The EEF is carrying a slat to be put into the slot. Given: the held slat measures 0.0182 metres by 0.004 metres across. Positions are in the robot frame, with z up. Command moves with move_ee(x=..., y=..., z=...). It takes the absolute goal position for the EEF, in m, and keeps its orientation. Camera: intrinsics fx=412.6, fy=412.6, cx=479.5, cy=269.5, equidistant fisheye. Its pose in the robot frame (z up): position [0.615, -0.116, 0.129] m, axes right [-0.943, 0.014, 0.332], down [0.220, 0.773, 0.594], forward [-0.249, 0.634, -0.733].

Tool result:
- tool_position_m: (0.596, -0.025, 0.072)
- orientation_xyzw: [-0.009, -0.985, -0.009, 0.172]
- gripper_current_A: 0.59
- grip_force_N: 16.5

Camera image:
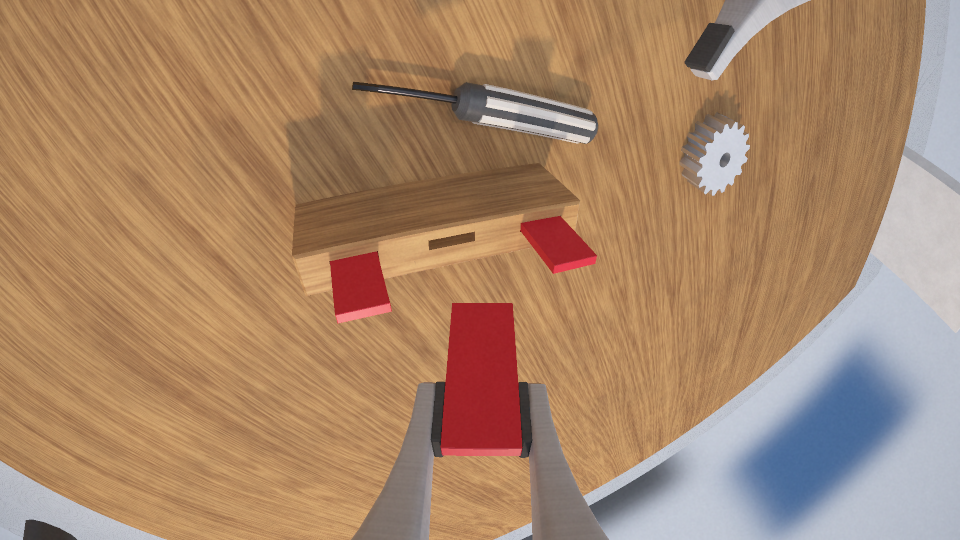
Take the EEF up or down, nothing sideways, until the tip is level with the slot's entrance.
move_ee(x=0.596, y=-0.025, z=0.030)
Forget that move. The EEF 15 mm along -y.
move_ee(x=0.596, y=-0.040, z=0.072)
